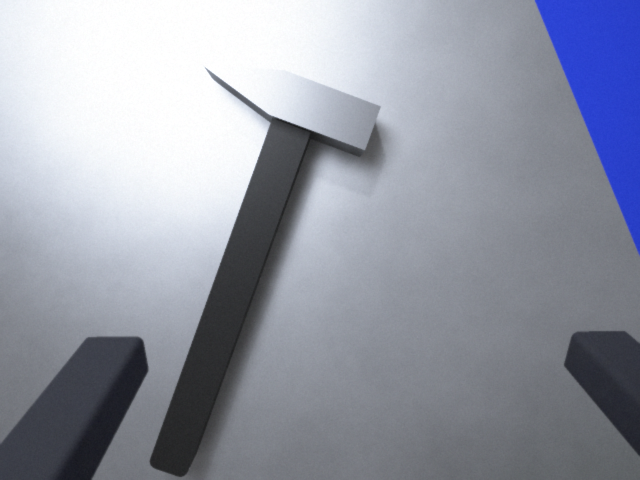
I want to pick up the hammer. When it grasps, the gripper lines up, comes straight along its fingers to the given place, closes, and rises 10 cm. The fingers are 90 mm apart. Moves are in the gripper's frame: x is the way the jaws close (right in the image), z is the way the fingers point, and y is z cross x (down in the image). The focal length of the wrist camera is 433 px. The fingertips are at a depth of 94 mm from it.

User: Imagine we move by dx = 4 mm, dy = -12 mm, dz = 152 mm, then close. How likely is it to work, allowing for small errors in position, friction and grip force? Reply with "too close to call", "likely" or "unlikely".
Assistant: too close to call
